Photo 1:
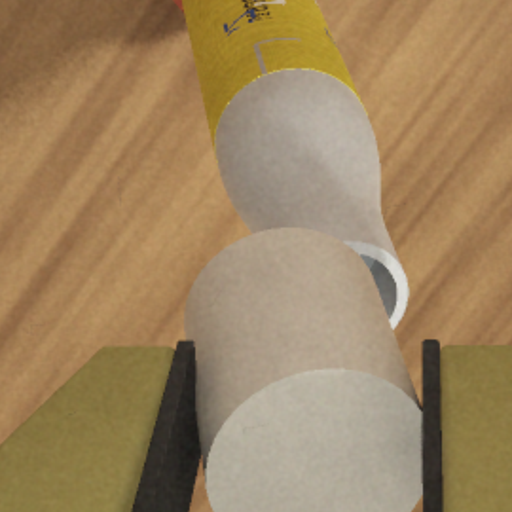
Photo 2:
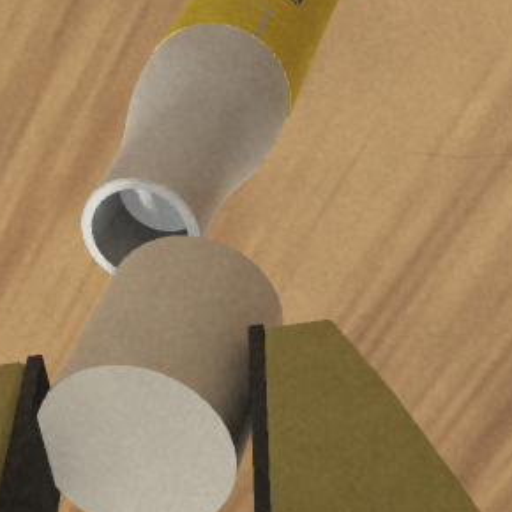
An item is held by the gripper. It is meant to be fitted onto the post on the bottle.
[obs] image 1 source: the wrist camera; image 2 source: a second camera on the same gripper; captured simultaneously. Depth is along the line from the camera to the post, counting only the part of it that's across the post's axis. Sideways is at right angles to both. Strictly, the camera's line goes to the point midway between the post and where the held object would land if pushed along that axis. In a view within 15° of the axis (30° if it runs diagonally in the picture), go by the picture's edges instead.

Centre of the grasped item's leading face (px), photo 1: [281, 313]
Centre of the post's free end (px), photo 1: [345, 300]
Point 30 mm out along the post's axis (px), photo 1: [401, 471]
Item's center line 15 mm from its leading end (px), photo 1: [303, 398]
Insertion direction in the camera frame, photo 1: [-0.19, -0.35, 0.92]
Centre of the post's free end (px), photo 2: [139, 233]
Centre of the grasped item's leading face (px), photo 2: [195, 313]
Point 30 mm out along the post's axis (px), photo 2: [59, 379]
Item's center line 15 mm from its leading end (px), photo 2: [161, 390]
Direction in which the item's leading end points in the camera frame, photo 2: [0.22, -0.49, 0.84]
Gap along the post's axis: 0.9 cm
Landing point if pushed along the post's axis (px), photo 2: [213, 270]
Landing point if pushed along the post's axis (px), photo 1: [270, 266]
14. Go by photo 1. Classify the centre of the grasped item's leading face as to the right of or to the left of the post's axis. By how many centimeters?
0.7 cm left
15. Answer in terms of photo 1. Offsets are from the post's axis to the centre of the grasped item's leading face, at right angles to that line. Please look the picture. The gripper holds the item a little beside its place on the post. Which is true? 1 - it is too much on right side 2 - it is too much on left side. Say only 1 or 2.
2
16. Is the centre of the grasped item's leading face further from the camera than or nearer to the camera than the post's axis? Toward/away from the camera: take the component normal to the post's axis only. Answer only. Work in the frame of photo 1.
Nearer
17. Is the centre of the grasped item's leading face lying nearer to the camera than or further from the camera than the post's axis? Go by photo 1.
Nearer
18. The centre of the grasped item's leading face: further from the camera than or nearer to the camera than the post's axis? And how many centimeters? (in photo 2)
0.0 cm
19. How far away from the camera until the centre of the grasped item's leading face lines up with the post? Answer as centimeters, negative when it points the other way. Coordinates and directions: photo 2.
0.0
